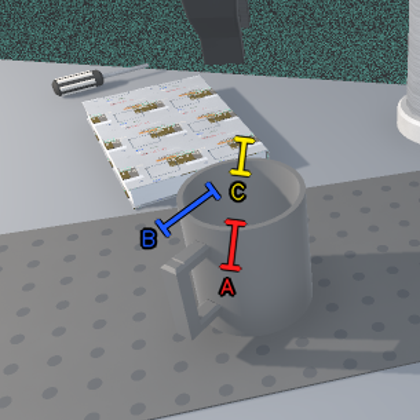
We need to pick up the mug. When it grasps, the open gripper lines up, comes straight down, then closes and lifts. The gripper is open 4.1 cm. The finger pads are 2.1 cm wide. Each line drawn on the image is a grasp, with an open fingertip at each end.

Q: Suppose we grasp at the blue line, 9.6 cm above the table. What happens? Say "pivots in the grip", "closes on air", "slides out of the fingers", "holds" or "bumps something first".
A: closes on air
